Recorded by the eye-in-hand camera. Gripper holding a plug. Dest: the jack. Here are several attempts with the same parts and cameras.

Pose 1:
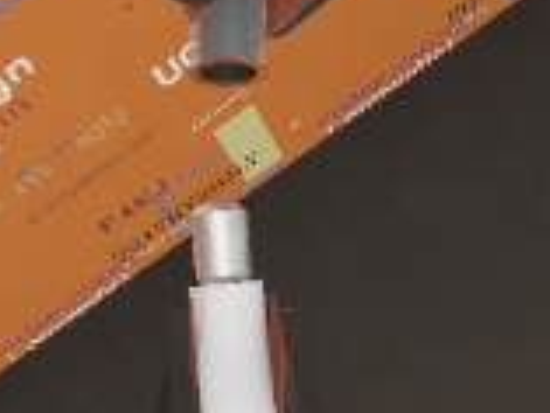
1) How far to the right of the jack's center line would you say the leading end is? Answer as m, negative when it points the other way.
-0.0025

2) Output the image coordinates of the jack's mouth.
x=228, y=72

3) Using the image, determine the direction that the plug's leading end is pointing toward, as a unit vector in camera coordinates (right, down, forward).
[-0.10, -0.99, -0.01]

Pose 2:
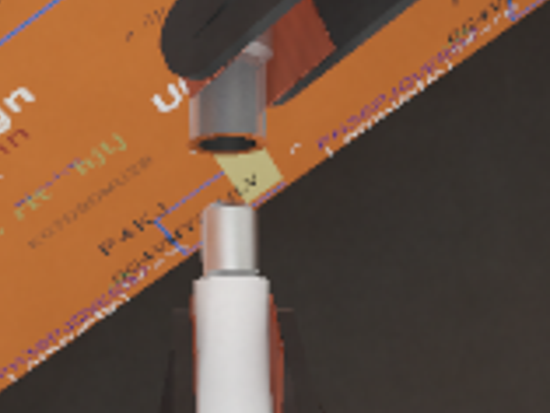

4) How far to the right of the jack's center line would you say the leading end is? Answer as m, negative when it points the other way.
0.0000

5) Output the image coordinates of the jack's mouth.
x=227, y=144

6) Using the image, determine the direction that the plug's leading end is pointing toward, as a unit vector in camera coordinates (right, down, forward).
[-0.02, -0.99, 0.15]

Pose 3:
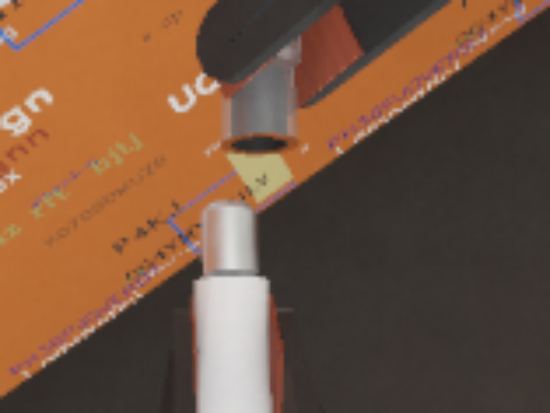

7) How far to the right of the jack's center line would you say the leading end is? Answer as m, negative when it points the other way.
-0.0060

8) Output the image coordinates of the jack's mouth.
x=259, y=144

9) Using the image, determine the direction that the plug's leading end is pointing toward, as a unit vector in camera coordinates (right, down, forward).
[-0.02, -0.99, 0.15]

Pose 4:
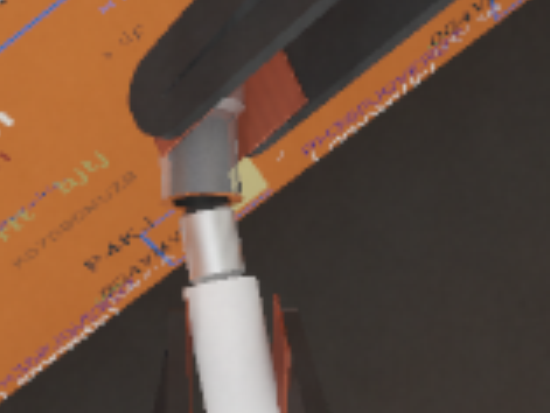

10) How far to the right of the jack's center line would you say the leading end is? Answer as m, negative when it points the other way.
0.0005

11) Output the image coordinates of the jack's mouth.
x=201, y=201

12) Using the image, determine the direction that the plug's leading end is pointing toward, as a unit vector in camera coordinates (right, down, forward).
[-0.19, -0.98, 0.08]

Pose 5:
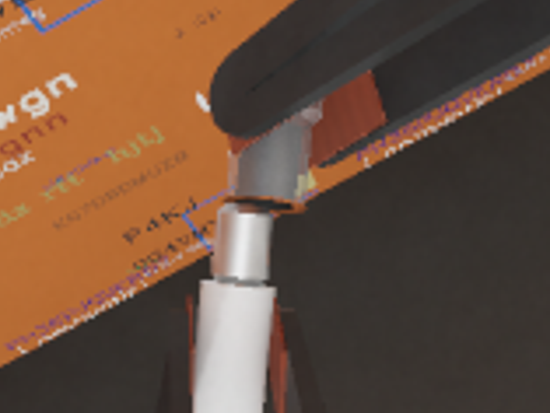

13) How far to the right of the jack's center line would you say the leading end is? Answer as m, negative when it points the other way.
-0.0032

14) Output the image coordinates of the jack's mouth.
x=264, y=204

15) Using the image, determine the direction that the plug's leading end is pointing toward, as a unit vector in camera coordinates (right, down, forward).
[0.10, -0.99, -0.05]

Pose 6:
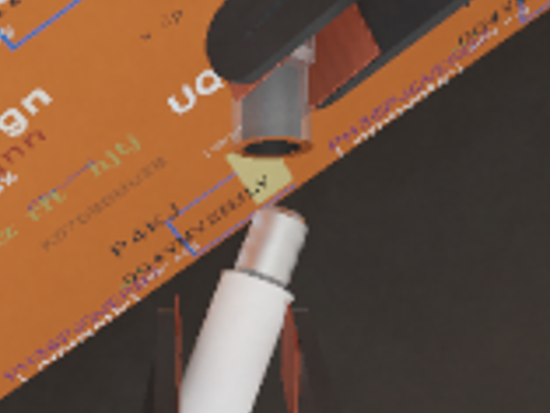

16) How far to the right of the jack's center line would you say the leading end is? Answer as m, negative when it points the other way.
0.0020

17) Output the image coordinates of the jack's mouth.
x=271, y=148

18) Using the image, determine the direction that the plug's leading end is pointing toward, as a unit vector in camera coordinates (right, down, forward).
[0.36, -0.92, 0.14]

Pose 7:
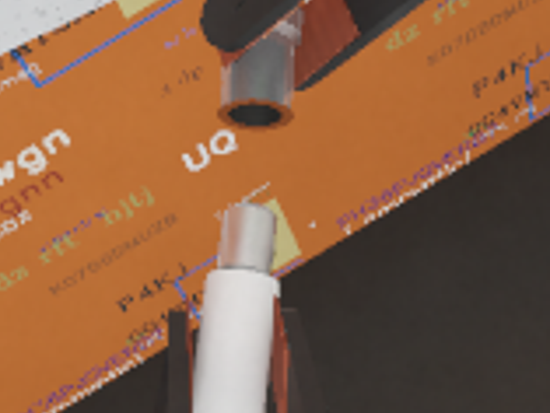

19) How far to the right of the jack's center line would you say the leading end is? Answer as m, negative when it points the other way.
0.0002

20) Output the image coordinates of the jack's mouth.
x=255, y=115

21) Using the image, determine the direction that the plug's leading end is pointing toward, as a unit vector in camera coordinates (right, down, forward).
[0.13, -0.94, 0.31]

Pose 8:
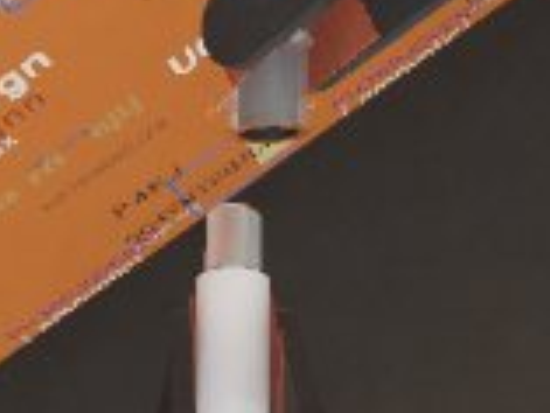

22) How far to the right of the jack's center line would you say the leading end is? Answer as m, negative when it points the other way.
-0.0067

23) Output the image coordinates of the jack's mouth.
x=268, y=133

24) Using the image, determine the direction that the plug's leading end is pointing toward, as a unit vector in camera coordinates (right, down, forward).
[0.02, -0.93, 0.35]
